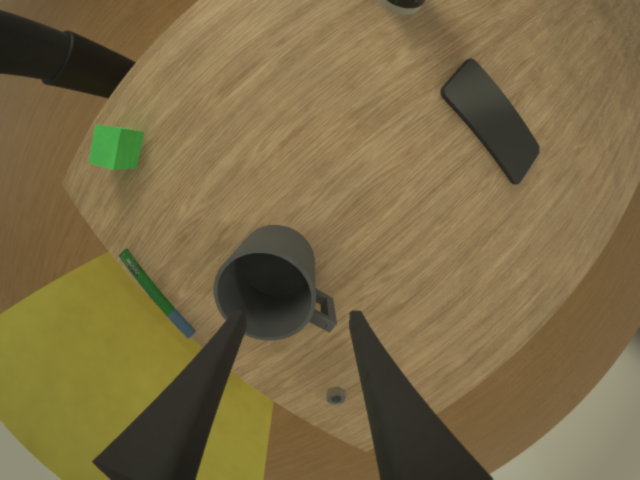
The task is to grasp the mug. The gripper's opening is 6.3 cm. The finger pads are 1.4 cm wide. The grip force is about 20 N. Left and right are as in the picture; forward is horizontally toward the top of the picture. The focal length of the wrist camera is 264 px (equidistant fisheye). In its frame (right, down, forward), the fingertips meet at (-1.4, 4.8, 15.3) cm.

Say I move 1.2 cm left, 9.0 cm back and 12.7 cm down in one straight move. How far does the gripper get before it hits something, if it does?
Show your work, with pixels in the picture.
Path of the gripper's tip: (297, 320) to (295, 325)
Height above the table: 13.7 cm to 1.0 cm
After 7.6 cm, a finger hits the mug at (252, 335).
Answer: About 7.6 cm
